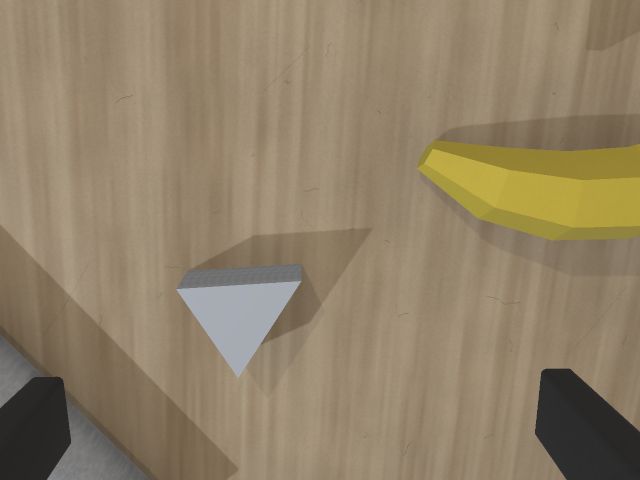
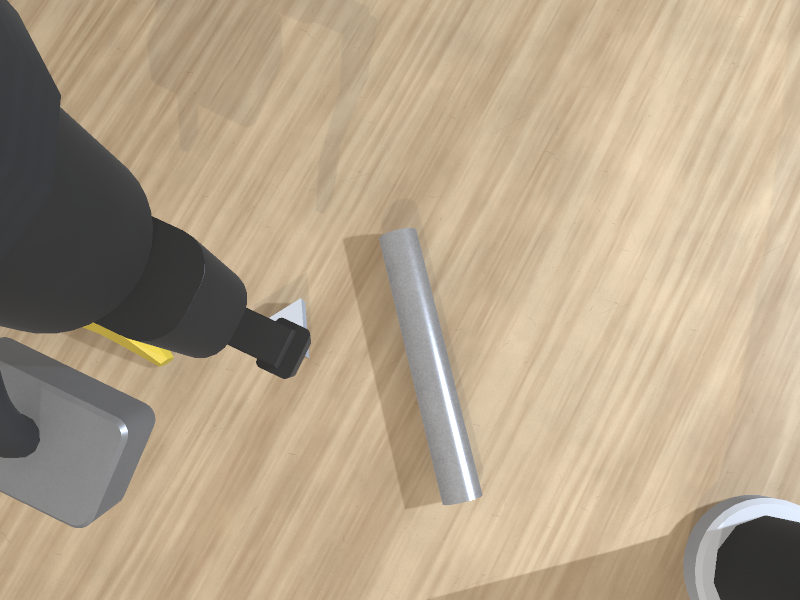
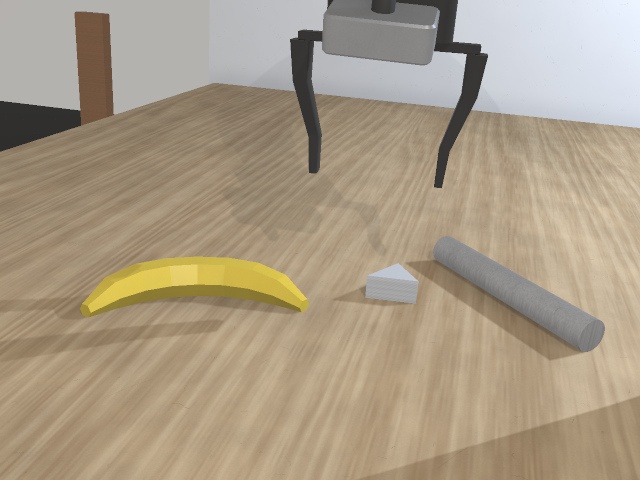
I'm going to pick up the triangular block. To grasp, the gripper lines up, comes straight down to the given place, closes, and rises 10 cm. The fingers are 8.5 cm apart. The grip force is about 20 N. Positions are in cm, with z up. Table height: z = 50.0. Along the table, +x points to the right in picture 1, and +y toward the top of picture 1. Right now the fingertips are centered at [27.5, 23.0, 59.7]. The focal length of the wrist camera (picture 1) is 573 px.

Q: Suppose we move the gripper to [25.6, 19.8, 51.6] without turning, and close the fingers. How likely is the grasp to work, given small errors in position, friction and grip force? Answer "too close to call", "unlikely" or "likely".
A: too close to call

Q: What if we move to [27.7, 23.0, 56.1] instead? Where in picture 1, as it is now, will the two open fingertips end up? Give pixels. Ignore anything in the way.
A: [136, 329] and [487, 324]
